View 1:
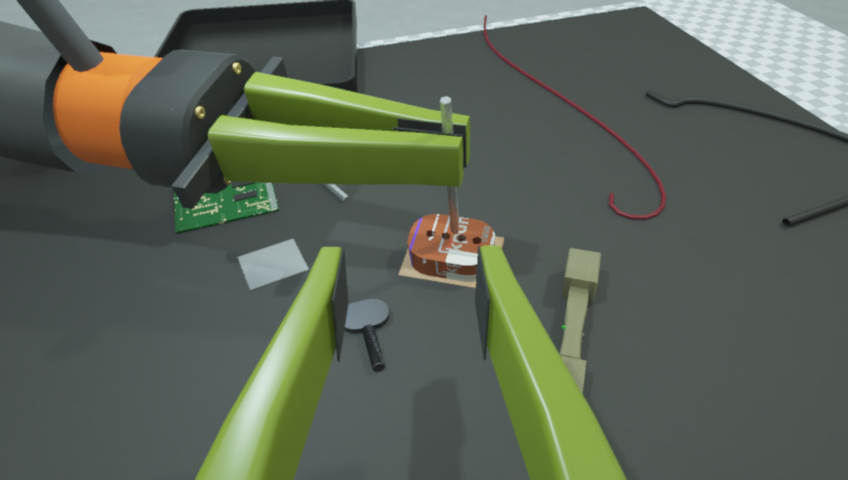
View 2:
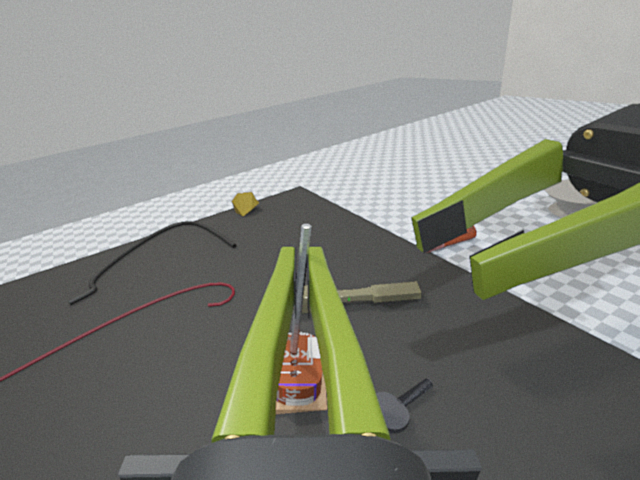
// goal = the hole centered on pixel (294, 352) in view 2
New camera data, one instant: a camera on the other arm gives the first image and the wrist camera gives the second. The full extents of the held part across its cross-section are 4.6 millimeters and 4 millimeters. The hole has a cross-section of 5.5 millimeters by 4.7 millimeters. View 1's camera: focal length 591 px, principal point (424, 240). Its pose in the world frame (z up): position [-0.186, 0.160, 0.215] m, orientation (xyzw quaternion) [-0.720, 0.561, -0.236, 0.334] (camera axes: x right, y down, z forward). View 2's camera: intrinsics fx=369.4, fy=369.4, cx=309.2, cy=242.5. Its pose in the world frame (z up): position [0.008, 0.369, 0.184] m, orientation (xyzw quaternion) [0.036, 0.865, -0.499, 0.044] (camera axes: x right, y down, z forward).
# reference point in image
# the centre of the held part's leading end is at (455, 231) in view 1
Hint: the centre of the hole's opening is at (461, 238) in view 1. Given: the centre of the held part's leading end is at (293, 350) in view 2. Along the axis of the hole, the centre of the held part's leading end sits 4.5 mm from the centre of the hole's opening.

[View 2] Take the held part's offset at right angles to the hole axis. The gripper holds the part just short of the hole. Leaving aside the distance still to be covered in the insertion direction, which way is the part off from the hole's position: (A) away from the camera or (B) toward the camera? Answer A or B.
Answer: B

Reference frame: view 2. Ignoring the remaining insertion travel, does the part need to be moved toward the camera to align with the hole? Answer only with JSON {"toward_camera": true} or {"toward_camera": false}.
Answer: {"toward_camera": false}

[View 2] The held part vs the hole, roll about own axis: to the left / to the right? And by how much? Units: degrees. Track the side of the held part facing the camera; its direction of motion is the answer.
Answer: Hard to tell from this view: probably between 16.0 deg left and 16.0 deg right. I'd look again from closer, or from another side.

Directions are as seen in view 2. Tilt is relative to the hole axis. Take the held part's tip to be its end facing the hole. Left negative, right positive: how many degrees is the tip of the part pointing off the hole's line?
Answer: -4.1°

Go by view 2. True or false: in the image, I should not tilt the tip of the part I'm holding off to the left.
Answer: True
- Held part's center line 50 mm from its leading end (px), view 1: (450, 161)
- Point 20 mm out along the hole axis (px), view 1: (460, 211)
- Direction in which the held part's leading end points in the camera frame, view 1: [0.09, 0.60, 0.80]
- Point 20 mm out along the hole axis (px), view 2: (294, 327)
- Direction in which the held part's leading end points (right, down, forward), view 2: [-0.10, 0.87, 0.49]
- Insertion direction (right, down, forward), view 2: [-0.02, 0.87, 0.50]
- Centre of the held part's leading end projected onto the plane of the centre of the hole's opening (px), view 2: (293, 356)
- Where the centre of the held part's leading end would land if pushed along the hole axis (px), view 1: (455, 236)

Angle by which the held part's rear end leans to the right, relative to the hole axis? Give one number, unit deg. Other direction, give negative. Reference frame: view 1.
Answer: -0.8
